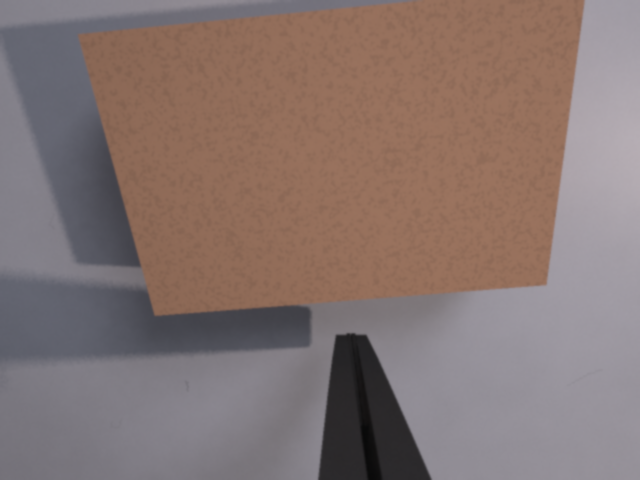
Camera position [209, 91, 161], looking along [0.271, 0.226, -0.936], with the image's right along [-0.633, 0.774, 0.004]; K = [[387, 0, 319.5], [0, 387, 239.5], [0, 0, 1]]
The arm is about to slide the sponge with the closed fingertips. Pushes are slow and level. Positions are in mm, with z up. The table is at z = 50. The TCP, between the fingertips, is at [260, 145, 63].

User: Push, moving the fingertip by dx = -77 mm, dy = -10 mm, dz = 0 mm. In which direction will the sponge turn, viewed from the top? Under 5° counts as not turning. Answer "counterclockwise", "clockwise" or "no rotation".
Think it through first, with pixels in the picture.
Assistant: The push goes from [349, 353] to [527, 128].
In the picture, it goes mostly up.
The center of mass is at [336, 163].
The push's line passes right of the center of mass.
Pushing up, right of the center of mass, turns it counterclockwise.
Answer: counterclockwise

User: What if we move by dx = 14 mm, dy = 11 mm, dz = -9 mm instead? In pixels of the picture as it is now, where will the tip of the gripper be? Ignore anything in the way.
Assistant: [346, 380]

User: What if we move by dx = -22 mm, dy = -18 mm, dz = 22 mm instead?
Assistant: [359, 310]
